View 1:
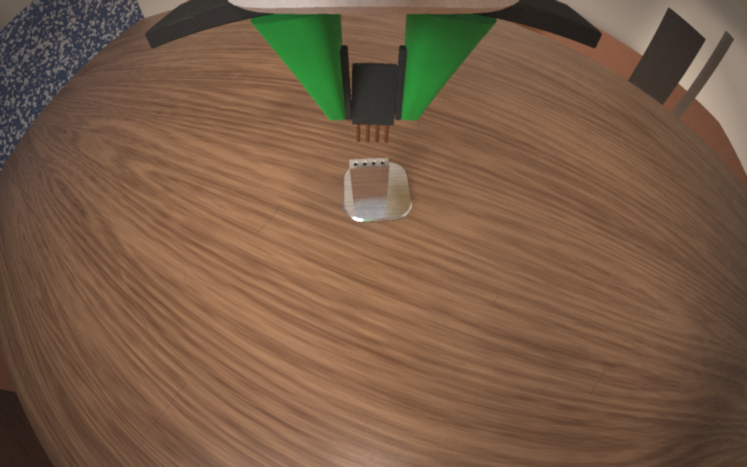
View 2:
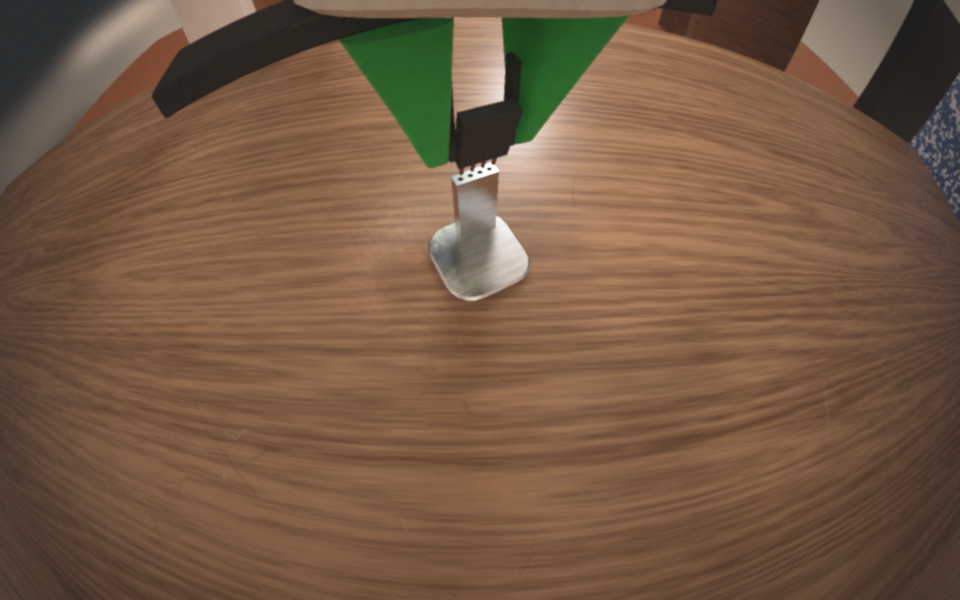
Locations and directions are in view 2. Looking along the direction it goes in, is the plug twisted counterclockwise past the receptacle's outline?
No.
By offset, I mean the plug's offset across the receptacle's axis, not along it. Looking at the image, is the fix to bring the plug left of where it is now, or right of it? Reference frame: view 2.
The fix is to bring it left.
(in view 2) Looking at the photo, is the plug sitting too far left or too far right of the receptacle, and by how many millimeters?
Too far right, 0.7 mm
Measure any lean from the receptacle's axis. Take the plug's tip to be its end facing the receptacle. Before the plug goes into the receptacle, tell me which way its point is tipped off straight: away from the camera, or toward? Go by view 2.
Away
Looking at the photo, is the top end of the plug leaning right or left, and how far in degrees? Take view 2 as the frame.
Right, 6°
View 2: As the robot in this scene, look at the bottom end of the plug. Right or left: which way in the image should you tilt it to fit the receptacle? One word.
right
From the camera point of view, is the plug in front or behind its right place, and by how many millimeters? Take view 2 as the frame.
In front, 4.9 mm
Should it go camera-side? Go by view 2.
No.
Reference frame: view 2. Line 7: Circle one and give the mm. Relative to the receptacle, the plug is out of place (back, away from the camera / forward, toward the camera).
Forward, toward the camera, 4.9 mm
